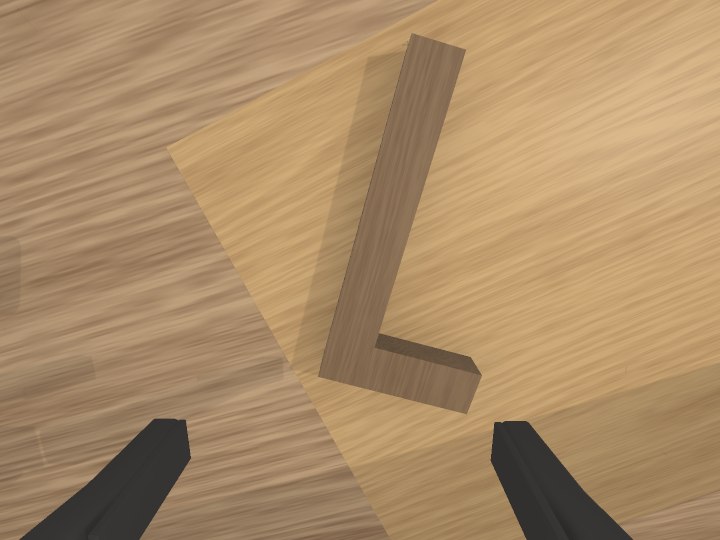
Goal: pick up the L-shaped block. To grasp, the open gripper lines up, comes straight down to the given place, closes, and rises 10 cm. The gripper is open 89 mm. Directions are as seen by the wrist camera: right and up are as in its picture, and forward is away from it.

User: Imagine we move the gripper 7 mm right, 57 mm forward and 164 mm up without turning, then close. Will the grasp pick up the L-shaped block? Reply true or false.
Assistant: false

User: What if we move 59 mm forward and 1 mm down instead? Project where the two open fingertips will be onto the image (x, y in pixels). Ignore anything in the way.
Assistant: [250, 380] and [444, 381]

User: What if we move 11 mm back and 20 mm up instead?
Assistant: [168, 383] and [508, 385]
